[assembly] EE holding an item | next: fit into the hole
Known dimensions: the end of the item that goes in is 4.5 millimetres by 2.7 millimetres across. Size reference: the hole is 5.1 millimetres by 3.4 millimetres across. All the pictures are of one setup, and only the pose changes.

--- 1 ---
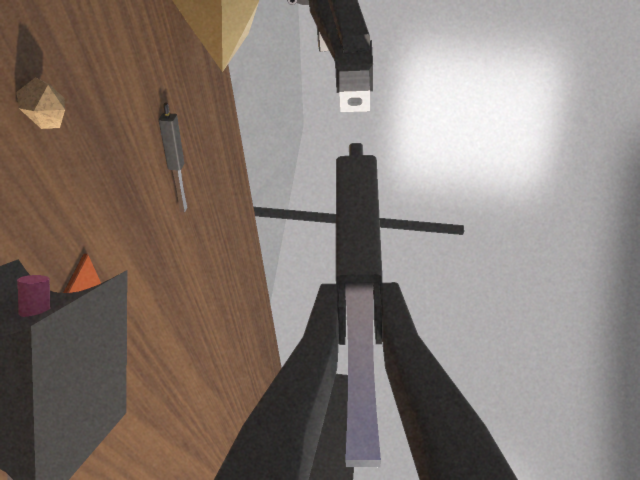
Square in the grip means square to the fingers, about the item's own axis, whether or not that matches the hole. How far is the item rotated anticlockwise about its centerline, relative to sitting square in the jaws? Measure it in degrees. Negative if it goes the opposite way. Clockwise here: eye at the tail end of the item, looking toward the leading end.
0
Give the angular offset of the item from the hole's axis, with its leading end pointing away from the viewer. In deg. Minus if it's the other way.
0
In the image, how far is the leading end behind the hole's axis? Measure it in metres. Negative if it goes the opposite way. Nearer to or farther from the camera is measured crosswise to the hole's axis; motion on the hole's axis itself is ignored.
0.0000
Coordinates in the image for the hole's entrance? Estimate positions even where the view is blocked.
(354, 101)

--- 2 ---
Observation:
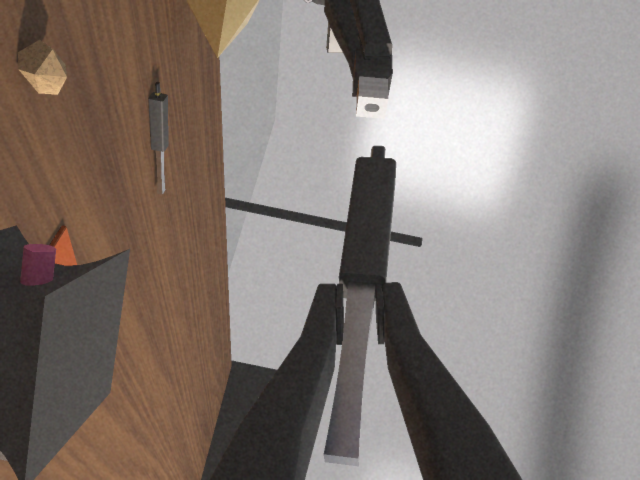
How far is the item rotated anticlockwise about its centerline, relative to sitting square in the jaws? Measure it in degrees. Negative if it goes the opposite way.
0
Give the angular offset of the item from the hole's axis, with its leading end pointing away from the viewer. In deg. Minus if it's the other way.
1
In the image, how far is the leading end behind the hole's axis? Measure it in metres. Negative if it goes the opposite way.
-0.0023
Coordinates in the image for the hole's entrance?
(371, 107)

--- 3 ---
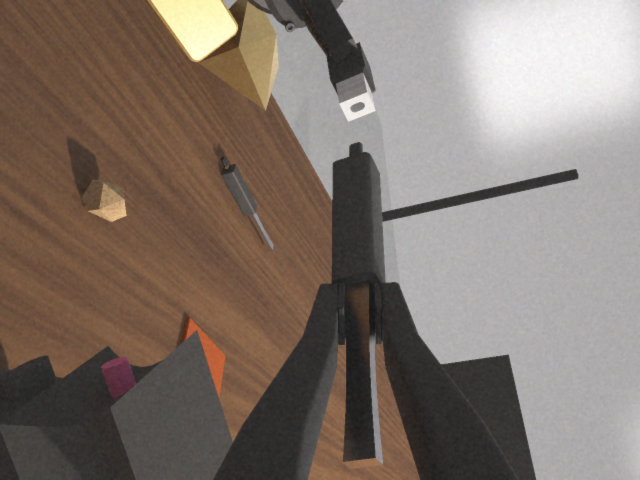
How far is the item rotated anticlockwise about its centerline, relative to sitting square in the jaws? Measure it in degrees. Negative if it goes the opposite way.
20
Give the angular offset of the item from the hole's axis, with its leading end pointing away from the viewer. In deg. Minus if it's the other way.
0
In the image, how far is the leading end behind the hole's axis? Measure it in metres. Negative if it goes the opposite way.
-0.0021
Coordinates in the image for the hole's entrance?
(357, 107)
